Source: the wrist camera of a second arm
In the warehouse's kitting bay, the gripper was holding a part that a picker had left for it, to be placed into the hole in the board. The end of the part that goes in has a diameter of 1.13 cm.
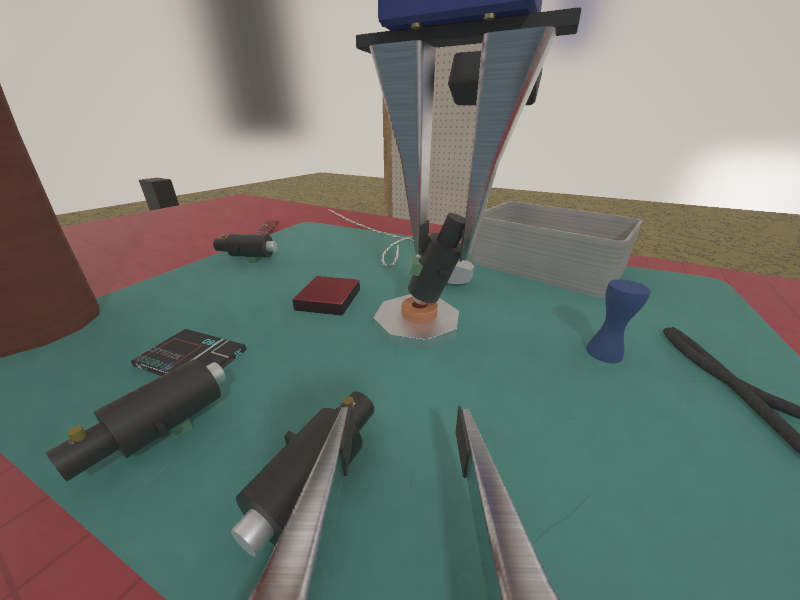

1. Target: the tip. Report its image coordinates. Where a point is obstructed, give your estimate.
[419, 300]
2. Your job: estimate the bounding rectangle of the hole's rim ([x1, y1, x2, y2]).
[411, 300, 427, 308]
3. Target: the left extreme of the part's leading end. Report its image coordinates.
[412, 297]
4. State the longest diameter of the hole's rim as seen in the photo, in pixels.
16 px
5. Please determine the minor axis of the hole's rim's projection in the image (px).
8 px
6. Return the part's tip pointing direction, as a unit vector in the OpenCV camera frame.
[-0.32, 0.77, 0.56]
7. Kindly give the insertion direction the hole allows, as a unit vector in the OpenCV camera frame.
[0.01, 0.88, 0.48]
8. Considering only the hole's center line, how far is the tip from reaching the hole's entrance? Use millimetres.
3 mm
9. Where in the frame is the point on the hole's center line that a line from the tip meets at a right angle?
[419, 300]
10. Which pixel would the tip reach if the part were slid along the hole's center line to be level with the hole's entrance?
[419, 304]
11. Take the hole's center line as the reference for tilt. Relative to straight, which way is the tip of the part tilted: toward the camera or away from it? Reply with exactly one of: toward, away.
away
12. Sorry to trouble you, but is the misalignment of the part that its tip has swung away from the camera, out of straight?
Yes
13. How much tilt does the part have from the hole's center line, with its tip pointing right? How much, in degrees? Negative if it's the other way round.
-19
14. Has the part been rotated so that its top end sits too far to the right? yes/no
yes
